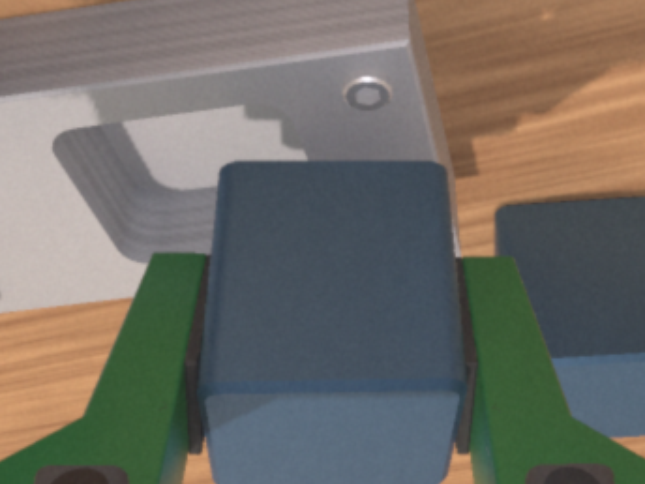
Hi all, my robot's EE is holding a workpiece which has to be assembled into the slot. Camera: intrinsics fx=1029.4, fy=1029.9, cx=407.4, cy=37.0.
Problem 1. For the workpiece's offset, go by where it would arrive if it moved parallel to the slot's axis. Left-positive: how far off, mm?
-15.5 mm
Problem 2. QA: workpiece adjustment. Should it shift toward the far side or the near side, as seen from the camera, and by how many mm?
Far side, 5.8 mm
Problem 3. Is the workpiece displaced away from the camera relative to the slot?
No
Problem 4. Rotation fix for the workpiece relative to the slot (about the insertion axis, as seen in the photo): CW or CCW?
CCW
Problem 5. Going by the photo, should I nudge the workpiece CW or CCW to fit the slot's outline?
Nudge it 13.2° CCW.
